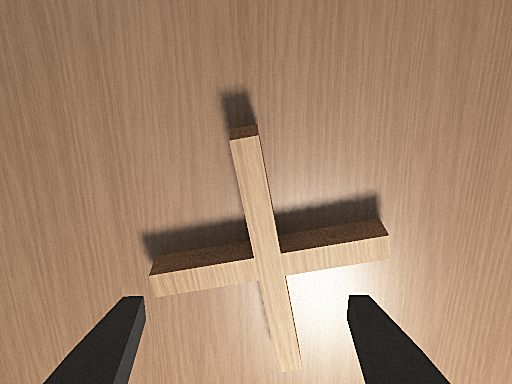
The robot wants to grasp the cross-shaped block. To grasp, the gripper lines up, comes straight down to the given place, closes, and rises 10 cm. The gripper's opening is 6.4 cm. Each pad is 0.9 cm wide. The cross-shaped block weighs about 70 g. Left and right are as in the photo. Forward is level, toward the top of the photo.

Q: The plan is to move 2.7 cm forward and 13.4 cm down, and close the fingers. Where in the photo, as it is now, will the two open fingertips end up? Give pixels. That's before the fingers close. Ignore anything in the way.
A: (186, 115) and (303, 115)

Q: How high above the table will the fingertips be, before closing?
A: 2.2 cm

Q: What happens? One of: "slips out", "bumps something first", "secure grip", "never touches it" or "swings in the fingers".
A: never touches it
